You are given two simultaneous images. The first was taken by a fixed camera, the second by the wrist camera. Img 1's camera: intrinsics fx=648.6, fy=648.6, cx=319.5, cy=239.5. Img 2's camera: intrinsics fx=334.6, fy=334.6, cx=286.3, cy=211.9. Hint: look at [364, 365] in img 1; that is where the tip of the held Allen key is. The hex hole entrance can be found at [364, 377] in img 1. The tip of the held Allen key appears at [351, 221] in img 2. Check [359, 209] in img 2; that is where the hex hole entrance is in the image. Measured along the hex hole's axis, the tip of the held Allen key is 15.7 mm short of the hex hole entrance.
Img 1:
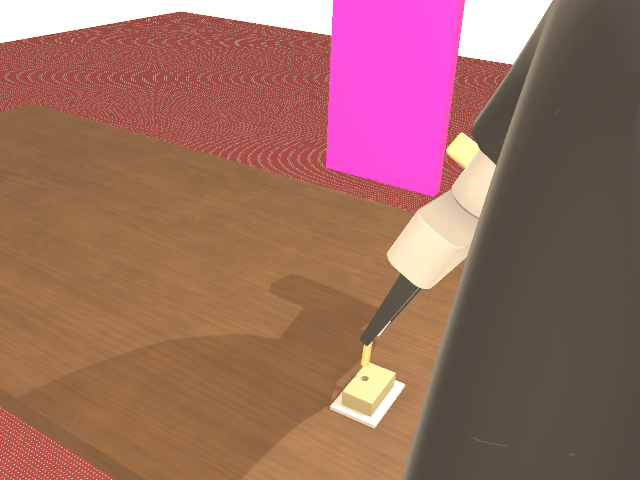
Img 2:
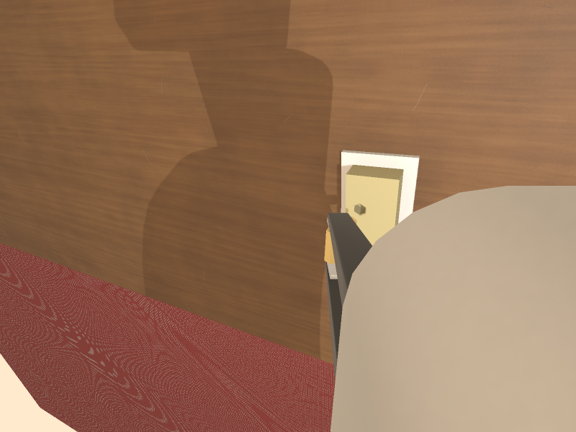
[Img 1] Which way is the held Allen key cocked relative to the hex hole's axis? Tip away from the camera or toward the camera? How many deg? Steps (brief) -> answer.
If it were straight, the held Allen key would be seen about 51° from end-on
It's seen about 55° from end-on
Its tail end leans 55 - 51 = 4° away from the camera, so its tip points toward the camera
Answer: toward, 4 degrees
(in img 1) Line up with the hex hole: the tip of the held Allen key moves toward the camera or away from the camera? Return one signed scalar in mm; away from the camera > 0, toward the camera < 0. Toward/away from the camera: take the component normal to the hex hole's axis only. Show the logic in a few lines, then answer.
Img 1: tip at [364, 365], hex hole at [364, 377]
Img 2: tip at [351, 221], hex hole at [359, 209]
Let g be the gap along the axis, d the offset away from img 1's camera, and s the offset to the right in img 1
s ≈ -1.0 mm
In img 1 it looks 12.2 mm out along the axis: 0.76 g + 0.65 d = 12.2
In img 2 it looks 8.7 mm out along the axis: 0.53 g - 0.58 d - 0.62 s = 8.7
Solving: g = 15.7 mm, d = 0.4 mm
Answer: -0.4
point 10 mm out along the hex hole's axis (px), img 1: [365, 370]
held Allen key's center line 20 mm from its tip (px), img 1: [367, 347]
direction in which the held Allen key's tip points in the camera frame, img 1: [-0.10, 0.91, 0.41]
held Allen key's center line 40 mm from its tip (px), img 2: [331, 254]
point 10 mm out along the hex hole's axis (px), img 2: [355, 217]
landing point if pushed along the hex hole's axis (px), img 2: [357, 209]
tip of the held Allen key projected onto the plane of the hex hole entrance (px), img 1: [363, 377]
